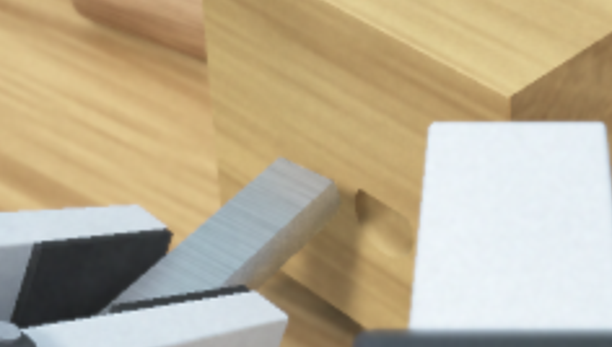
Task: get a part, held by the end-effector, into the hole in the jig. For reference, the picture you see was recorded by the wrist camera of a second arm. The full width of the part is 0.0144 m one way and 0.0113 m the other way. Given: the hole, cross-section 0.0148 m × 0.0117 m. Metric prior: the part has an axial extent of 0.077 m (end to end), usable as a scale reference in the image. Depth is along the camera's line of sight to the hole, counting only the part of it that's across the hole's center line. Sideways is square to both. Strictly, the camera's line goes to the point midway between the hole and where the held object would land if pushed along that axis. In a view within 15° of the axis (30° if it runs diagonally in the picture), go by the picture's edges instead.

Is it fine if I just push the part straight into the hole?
No. Tilt the part's back end 9° up in the image and 4° away from the camera, pivoting on its tip. Shift the part 12.6 mm down in the image. Then slide it straight in.

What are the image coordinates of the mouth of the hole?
(383, 221)

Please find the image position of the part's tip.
(309, 184)

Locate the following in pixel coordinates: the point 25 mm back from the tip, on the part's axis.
(216, 268)

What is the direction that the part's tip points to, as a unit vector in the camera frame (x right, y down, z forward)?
[0.55, -0.50, 0.67]

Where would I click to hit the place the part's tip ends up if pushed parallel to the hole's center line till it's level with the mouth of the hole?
(345, 162)

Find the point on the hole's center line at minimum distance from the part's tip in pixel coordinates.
(348, 244)
